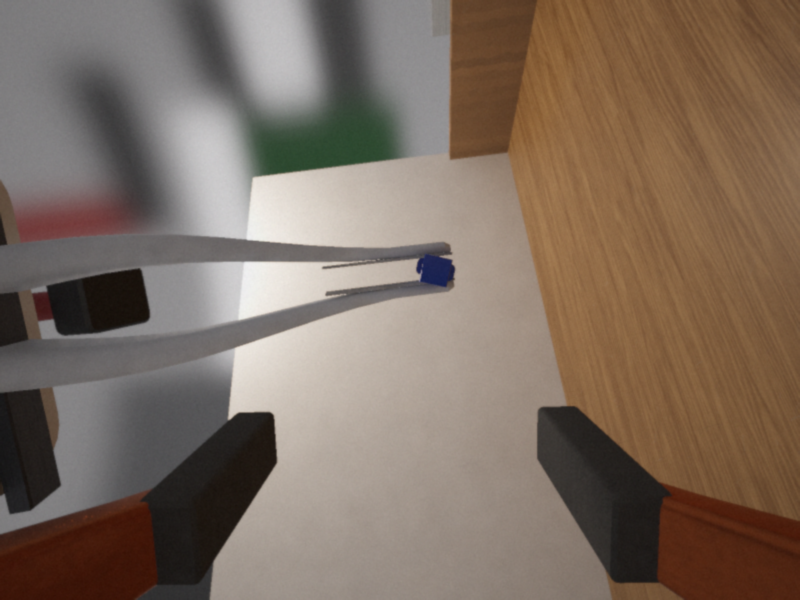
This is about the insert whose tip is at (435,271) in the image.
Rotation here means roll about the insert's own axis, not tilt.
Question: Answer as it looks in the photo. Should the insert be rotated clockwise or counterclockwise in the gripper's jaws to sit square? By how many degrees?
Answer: 19° counterclockwise

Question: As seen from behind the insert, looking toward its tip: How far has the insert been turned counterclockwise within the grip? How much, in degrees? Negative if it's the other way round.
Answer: 19

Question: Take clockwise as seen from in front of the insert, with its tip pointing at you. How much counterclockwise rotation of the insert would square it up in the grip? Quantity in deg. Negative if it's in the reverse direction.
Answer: 19
